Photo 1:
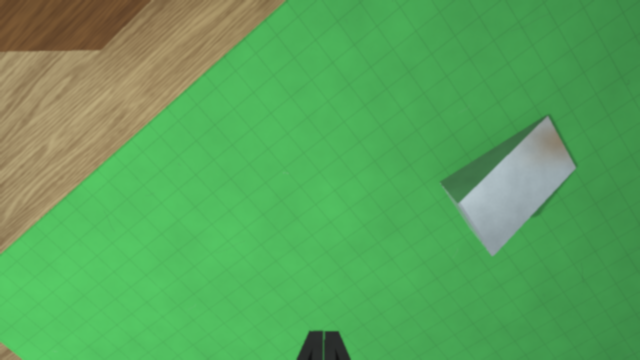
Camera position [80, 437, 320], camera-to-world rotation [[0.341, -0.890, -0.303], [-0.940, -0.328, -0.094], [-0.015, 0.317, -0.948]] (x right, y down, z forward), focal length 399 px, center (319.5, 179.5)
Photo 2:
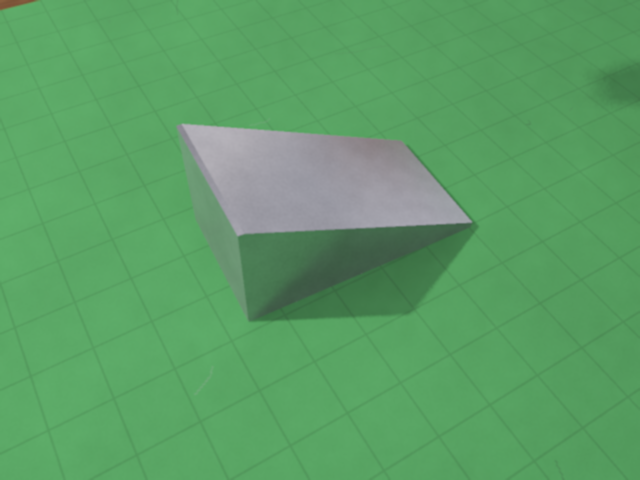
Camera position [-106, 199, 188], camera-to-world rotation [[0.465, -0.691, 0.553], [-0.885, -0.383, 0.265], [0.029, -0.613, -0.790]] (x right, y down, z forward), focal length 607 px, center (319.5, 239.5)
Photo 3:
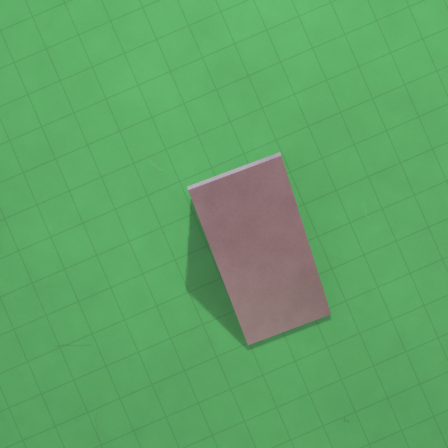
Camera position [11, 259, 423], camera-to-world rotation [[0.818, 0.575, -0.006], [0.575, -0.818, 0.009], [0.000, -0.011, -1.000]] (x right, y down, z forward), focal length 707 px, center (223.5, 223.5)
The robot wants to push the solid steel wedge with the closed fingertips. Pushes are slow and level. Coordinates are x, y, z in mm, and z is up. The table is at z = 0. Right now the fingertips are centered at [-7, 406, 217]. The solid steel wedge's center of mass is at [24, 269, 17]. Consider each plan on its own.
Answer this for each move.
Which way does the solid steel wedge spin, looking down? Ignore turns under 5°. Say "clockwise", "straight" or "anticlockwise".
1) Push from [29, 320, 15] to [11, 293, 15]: anticlockwise
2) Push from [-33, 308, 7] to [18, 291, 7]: clockwise
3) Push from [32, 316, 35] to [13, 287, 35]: anticlockwise
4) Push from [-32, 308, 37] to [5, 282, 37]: straight
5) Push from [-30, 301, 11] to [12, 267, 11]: anticlockwise
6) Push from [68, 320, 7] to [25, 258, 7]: clockwise
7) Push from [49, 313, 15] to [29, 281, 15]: straight
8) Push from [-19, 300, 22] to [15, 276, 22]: straight
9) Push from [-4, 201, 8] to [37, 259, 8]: anticlockwise
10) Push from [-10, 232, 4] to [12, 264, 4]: clockwise
